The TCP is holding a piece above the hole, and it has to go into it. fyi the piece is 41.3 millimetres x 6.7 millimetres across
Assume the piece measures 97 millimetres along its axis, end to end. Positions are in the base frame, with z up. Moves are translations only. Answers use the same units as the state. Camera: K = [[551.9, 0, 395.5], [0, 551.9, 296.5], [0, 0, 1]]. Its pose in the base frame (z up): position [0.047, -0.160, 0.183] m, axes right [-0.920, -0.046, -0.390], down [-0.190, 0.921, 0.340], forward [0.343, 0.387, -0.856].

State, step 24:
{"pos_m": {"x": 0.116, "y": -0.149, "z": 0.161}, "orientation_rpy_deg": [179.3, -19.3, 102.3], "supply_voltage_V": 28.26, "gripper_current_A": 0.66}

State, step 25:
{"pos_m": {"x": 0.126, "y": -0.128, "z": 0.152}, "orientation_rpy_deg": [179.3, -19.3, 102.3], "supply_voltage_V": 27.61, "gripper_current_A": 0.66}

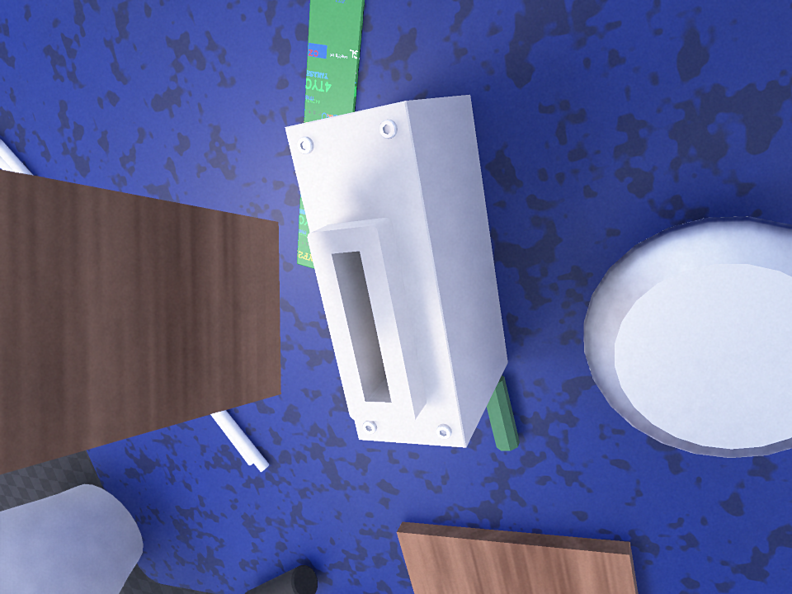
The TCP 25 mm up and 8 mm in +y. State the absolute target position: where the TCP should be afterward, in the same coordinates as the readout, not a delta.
{"x": 0.126, "y": -0.120, "z": 0.177}
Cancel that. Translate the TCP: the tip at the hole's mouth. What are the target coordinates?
{"x": 0.109, "y": -0.119, "z": 0.135}
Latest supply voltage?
27.61 V
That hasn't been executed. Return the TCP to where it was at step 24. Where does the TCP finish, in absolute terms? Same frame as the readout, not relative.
{"x": 0.116, "y": -0.149, "z": 0.161}
